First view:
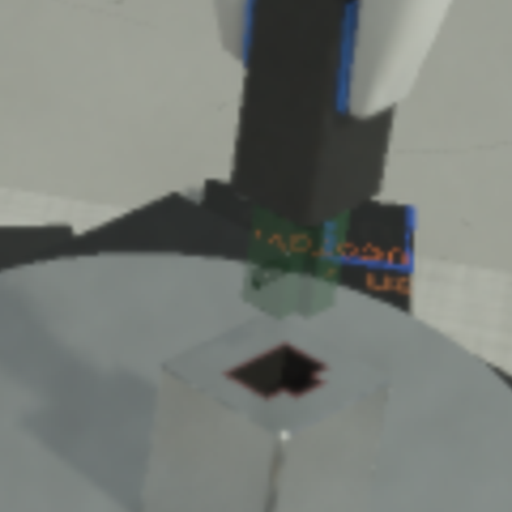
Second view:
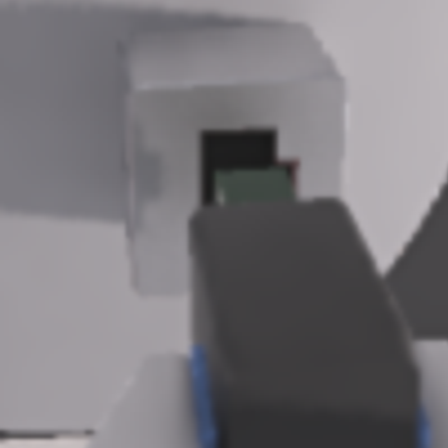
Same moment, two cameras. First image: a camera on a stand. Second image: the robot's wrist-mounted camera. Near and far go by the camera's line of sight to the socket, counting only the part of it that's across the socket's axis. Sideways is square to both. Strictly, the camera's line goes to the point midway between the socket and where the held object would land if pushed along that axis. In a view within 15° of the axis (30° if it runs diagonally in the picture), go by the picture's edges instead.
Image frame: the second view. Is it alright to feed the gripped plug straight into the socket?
Yes. It's lined up and straight, so push it straight in.
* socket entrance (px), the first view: [276, 370]
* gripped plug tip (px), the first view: [288, 296]
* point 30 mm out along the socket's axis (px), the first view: [309, 166]
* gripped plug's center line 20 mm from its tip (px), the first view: [310, 157]
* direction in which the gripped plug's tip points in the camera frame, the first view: [-0.07, 0.75, 0.66]
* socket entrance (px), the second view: [238, 191]
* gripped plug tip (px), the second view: [250, 227]
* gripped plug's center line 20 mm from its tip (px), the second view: [275, 305]
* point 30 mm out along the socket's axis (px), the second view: [274, 298]
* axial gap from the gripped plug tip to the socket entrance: 11.3 mm
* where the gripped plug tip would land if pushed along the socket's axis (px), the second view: [238, 192]
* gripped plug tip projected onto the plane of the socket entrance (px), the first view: [276, 371]
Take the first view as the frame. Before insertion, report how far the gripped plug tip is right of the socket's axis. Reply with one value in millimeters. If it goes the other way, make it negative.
0.0
